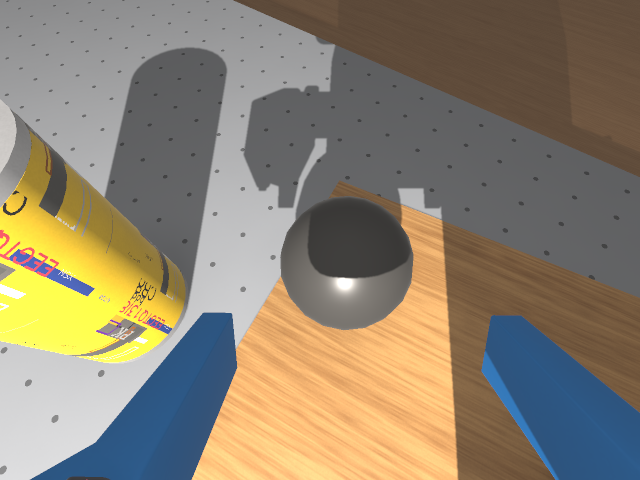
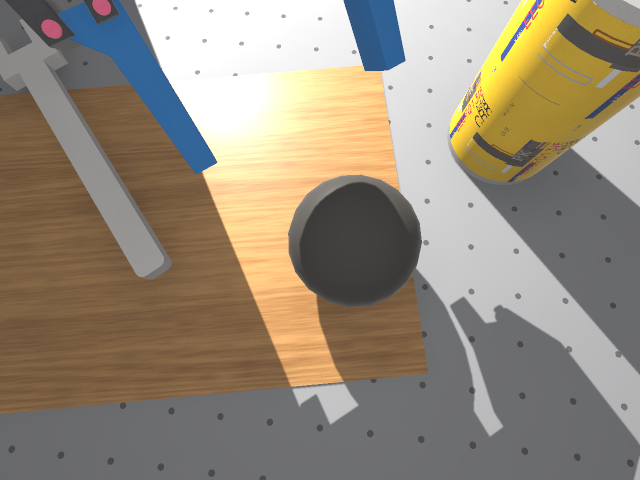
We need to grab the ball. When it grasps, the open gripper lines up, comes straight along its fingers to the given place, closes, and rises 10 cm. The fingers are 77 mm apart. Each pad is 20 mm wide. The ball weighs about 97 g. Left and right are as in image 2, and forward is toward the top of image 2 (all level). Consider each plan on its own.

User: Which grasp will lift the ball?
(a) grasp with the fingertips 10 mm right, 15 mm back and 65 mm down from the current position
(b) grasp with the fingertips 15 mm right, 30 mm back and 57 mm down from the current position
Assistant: (b)

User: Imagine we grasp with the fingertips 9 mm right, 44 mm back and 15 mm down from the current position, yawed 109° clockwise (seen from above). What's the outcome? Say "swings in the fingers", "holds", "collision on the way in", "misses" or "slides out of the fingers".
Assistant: slides out of the fingers

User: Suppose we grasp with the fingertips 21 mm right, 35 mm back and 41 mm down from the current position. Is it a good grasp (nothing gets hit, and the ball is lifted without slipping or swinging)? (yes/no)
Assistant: yes

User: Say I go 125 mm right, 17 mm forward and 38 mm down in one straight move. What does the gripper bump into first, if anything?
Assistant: The can

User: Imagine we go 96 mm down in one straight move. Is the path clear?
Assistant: No.

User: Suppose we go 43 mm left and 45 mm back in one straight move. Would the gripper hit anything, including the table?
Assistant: No
